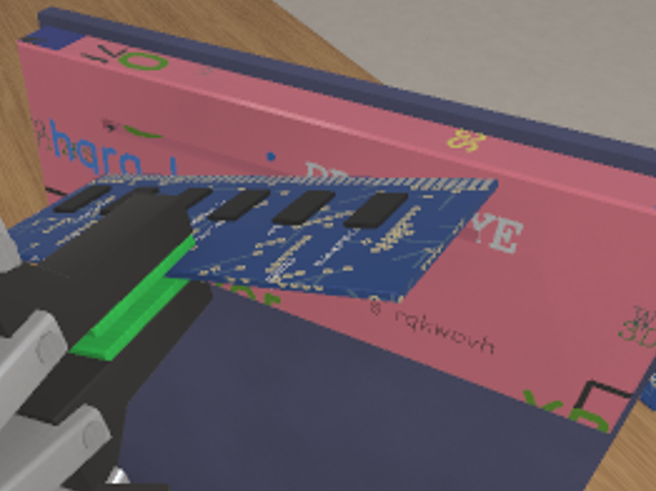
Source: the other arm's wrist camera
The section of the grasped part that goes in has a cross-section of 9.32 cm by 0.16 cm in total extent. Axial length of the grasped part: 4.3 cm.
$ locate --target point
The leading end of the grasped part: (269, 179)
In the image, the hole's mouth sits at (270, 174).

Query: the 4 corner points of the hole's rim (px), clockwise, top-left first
(105, 119), (474, 229), (470, 241), (106, 130)
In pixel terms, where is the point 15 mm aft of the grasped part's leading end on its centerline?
(231, 207)
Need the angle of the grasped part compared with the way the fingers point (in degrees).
7
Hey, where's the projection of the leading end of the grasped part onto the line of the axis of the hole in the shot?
(250, 191)
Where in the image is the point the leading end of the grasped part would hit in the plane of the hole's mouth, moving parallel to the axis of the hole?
(289, 162)
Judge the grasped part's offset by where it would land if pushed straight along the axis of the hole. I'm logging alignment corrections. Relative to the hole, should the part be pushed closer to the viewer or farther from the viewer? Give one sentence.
It should be pushed farther from the viewer.
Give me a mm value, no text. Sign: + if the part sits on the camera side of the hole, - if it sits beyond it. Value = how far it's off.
6
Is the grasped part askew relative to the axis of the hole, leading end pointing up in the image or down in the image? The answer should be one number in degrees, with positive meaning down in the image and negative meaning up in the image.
+3
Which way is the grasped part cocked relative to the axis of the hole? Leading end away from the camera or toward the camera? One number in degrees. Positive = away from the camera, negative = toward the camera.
+2
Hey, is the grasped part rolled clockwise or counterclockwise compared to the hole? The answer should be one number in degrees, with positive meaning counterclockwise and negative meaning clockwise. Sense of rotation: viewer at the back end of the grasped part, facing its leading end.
+15
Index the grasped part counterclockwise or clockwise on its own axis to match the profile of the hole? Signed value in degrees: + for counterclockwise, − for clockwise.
-15
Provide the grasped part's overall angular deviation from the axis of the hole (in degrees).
4
